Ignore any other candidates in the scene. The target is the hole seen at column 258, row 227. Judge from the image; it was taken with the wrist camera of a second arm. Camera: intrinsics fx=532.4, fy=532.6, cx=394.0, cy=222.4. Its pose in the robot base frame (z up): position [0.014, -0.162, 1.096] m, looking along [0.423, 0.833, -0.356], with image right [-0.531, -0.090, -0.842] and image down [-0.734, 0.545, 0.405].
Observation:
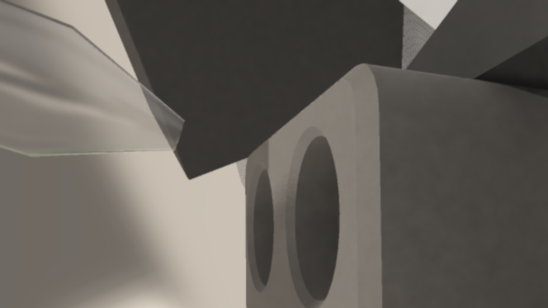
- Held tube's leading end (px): x=179, y=135
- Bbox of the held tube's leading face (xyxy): [174, 120, 184, 150]
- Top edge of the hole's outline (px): x=259, y=168
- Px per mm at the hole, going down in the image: 4.6
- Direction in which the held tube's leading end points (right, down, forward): [0.88, 0.30, 0.37]
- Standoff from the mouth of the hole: 16.2 mm
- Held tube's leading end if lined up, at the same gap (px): x=177, y=227
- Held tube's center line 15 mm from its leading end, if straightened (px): x=90, y=129
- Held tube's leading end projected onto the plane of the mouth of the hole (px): x=263, y=141

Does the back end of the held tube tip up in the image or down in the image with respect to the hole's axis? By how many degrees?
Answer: Up, 17°

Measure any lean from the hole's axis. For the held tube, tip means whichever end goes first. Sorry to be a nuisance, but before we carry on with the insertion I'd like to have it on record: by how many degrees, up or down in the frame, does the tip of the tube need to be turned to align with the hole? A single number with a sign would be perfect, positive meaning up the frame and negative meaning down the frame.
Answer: +17°

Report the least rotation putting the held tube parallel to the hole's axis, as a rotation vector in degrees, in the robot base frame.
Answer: [-8, -15, -2]

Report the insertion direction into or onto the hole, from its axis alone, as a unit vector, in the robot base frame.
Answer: [-0.29, 0.28, -0.91]

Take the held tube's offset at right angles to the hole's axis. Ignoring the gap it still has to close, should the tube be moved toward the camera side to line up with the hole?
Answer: No

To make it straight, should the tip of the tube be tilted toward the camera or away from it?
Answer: The tip should be tilted 4° away from the camera.

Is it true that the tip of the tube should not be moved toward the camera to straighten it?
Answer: Yes

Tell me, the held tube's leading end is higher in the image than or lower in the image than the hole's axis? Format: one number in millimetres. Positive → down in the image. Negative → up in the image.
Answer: -18.1
